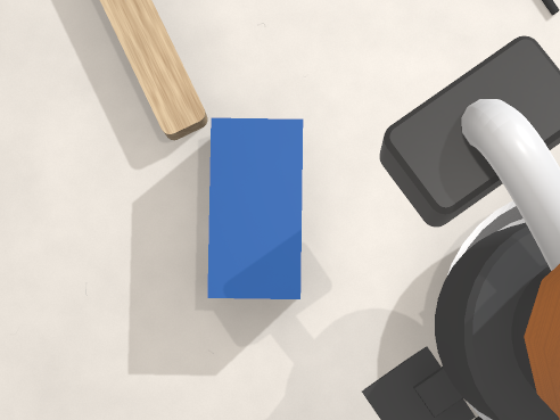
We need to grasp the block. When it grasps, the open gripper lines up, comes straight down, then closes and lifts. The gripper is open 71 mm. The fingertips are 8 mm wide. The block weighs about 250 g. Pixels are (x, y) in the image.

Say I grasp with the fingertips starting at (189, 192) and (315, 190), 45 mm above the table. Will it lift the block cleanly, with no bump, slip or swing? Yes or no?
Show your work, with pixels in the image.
Way in: clear.
The fingers overlap it by 8 mm from their tips.
Width at the pads: 51 mm
Once gripped, the pads press on it head-on.
Weight: about 250 g
Center of mass: (256, 212), 10 mm horizontally from the middle of where it's gripped
The pads can hold that.
Answer: Yes
